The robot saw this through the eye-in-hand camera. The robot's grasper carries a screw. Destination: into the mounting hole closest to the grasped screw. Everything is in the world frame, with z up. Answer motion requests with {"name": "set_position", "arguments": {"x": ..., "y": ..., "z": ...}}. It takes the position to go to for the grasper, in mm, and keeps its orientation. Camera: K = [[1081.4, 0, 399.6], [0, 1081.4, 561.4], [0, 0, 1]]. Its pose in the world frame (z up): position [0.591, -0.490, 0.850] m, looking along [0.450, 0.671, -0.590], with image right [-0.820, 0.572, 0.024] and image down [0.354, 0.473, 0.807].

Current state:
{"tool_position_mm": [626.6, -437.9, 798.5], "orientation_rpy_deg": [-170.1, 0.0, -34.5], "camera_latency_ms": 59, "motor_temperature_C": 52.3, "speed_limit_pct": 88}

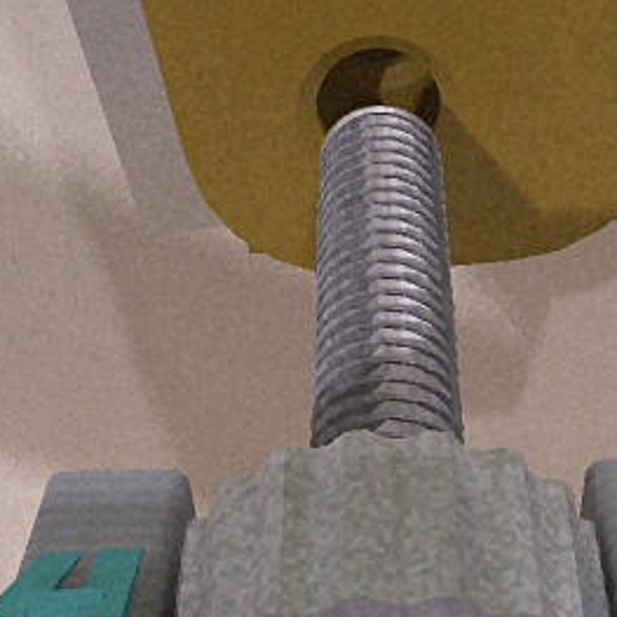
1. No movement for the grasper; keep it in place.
{"name": "set_position", "arguments": {"x": 626.6, "y": -437.9, "z": 798.5}}
